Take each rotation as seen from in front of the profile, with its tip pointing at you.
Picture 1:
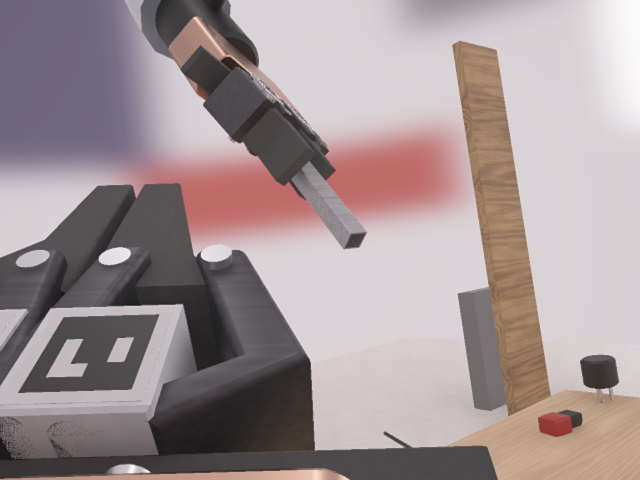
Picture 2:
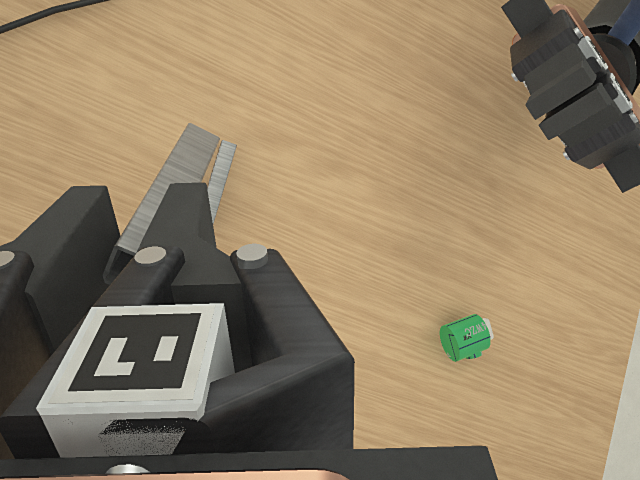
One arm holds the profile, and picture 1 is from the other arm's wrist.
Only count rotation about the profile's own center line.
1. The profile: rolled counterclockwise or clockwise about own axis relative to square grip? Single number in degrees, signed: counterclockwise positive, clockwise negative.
30
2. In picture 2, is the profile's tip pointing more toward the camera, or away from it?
away
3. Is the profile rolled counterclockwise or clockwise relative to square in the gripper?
counterclockwise
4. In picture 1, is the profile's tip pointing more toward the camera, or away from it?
toward
